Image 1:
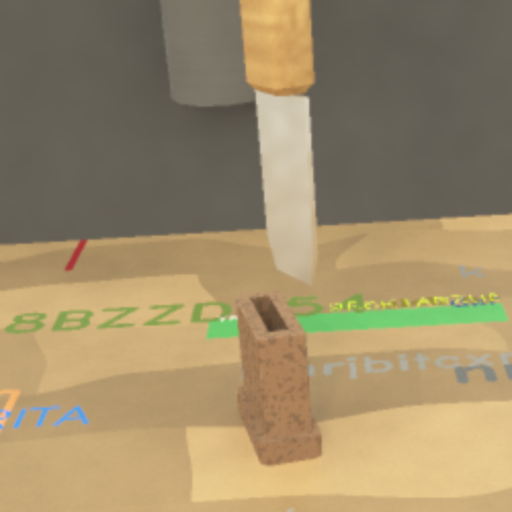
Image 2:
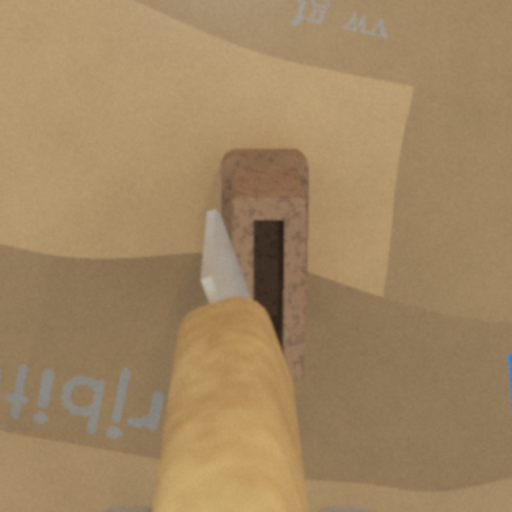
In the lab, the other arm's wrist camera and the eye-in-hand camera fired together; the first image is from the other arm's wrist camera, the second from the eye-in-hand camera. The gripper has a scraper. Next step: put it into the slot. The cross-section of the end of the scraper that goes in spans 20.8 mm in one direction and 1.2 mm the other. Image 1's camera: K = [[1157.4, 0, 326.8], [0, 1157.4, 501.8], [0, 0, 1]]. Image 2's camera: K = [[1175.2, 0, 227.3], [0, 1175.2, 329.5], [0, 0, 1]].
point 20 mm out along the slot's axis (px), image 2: (272, 333)
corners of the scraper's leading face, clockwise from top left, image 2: (216, 215), (220, 213), (253, 306), (249, 307)
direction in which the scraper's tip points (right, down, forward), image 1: [0.06, 0.86, 0.50]
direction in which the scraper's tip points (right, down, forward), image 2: [0.01, -0.33, 0.95]
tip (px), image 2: (235, 261)
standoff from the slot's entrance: 11.4 mm
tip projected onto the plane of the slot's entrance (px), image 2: (235, 242)
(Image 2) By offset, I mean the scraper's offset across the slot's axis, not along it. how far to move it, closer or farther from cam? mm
farther, 8.8 mm
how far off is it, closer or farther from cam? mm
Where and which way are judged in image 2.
closer, 8.8 mm
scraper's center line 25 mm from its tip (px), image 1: (286, 169)
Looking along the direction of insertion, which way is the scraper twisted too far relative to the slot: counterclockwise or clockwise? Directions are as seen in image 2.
counterclockwise
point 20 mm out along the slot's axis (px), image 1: (261, 233)
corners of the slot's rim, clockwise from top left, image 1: (249, 298), (268, 295), (288, 329), (268, 332)
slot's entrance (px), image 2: (268, 293)
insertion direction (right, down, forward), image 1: [0.06, 0.86, 0.50]
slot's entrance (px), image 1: (268, 313)
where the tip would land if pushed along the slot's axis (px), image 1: (297, 322)
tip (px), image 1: (294, 276)
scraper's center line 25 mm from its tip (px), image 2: (235, 312)
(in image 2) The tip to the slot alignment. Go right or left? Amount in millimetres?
5.0 mm right
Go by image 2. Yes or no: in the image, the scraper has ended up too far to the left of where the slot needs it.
Yes
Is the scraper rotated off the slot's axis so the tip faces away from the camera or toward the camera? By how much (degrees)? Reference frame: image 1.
0 degrees
